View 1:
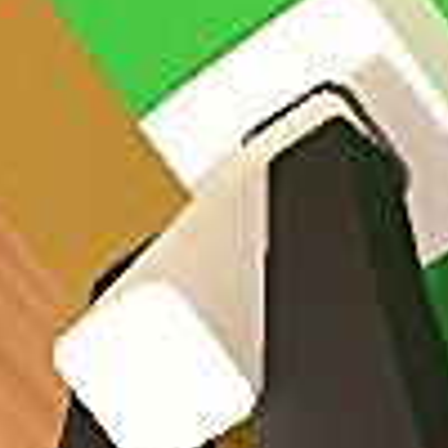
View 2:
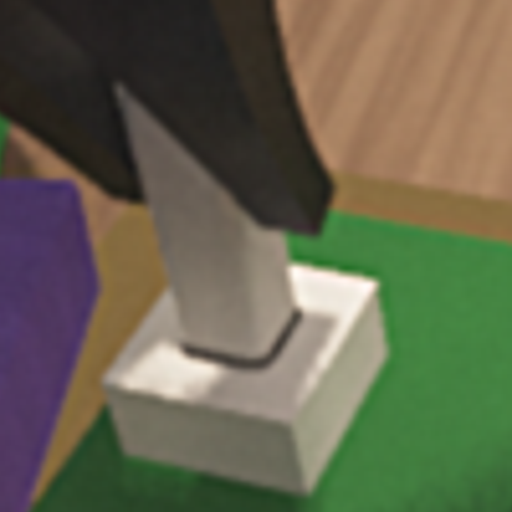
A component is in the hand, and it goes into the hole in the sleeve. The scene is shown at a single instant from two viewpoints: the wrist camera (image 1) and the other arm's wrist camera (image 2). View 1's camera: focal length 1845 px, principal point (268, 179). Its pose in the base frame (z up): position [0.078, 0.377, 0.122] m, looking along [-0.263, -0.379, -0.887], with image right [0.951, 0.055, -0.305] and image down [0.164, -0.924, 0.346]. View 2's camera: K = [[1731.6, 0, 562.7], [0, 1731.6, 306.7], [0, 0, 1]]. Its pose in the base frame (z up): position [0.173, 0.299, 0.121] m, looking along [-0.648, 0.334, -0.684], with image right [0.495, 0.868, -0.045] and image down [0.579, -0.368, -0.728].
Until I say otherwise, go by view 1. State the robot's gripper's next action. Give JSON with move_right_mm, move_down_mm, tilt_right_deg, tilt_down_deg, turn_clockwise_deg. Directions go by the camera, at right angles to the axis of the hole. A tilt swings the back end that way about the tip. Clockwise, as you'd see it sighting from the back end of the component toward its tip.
{"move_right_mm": -0.2, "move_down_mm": 0.2, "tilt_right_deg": 0, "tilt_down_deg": 0, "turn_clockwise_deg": 0}
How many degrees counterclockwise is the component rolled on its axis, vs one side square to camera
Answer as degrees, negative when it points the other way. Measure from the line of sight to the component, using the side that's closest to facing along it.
-16
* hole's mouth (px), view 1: (324, 164)
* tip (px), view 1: (321, 169)
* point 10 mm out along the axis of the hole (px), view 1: (283, 214)
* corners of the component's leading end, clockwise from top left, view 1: (234, 150), (331, 84), (409, 188), (310, 251)
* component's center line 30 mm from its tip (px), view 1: (175, 348)
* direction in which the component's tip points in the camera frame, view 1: [0.30, -0.35, 0.89]
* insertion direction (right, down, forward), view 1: [0.31, -0.35, 0.89]
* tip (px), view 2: (241, 320)
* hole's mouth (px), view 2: (241, 330)
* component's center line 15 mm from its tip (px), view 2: (213, 204)
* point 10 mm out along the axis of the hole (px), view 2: (223, 255)
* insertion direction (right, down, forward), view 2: [0.05, 0.73, 0.68]
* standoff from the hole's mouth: 1.5 mm
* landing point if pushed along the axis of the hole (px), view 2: (243, 331)
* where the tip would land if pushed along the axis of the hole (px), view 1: (327, 162)
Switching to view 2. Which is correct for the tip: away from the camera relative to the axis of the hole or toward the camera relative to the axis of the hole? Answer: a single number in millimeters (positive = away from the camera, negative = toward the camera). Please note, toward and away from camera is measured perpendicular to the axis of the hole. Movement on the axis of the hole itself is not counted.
-0.1
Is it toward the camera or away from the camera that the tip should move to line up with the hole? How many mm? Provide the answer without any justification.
away, 0.1 mm
